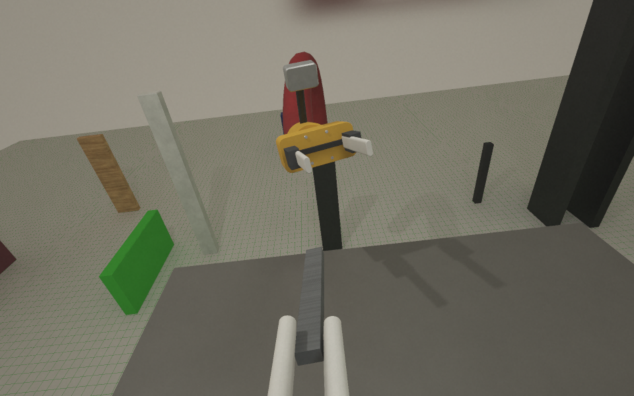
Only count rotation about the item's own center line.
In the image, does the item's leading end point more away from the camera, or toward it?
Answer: Away
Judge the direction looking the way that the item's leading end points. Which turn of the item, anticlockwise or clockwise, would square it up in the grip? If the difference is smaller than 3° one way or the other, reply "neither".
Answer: Clockwise
